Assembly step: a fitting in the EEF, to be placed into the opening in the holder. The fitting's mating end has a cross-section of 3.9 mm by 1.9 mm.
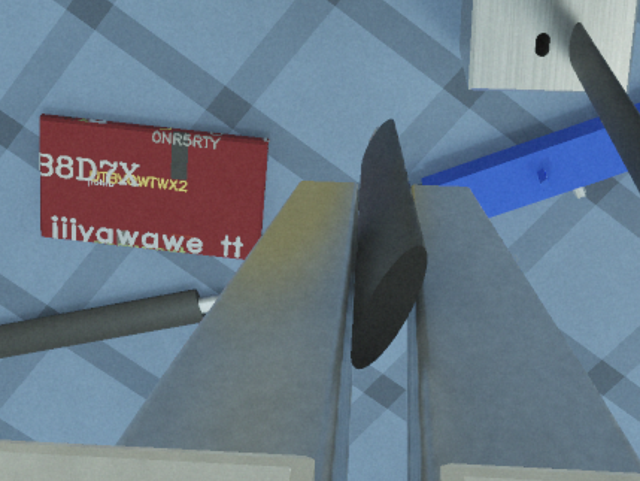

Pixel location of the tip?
[377, 137]

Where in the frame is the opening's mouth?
[542, 44]

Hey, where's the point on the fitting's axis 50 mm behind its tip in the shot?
[382, 208]

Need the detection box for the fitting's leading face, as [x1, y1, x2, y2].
[368, 125, 386, 149]

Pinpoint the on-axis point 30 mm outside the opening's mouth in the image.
[578, 118]

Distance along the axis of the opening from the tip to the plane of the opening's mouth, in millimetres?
23.7 mm

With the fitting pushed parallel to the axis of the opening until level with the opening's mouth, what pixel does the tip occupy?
[379, 77]

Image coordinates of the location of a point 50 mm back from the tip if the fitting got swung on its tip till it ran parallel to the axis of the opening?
[371, 366]

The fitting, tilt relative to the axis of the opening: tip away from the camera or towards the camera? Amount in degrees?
Away, 18°

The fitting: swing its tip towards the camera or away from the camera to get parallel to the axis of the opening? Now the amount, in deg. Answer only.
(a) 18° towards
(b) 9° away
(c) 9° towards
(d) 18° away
a

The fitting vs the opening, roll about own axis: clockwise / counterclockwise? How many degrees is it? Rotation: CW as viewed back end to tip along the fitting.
Clockwise, 28°

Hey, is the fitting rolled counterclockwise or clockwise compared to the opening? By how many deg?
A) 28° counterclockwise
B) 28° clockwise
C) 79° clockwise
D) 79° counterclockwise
B

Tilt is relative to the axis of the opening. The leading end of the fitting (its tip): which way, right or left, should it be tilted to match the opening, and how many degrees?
Right, 5°

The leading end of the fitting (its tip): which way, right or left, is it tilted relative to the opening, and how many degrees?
Left, 5°

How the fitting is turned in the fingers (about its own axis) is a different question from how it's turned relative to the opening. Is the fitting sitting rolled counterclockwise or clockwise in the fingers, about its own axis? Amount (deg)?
Clockwise, 28°
